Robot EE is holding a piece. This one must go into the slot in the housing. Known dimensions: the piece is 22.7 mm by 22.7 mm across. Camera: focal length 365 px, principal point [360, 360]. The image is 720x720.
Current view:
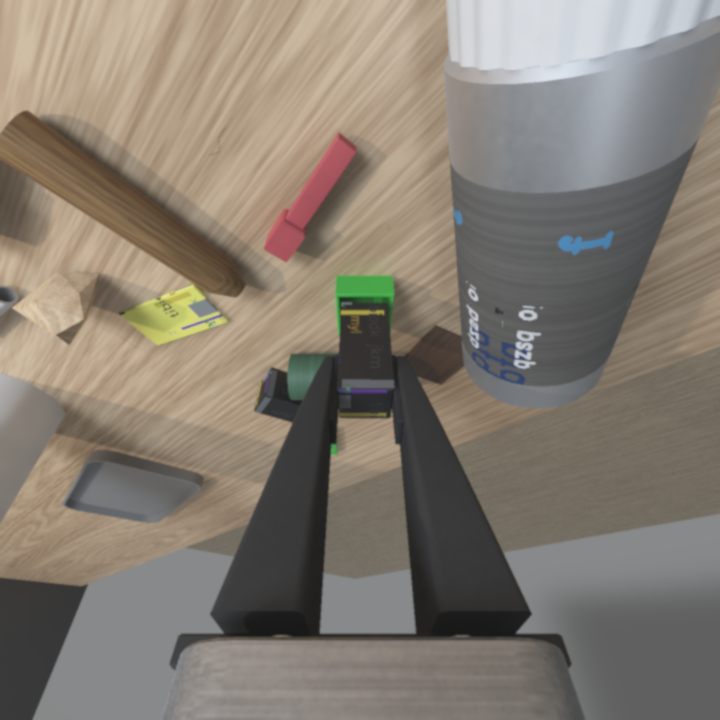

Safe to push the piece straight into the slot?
Yes. It's lined up and straight, so guide it straight in.

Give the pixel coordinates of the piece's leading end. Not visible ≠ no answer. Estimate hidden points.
[364, 318]

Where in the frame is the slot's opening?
[364, 316]

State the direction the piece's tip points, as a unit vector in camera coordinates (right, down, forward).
[0.00, -0.77, 0.64]

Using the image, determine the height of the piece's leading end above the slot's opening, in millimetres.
1.6 mm

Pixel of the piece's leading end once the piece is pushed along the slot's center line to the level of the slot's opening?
[364, 316]
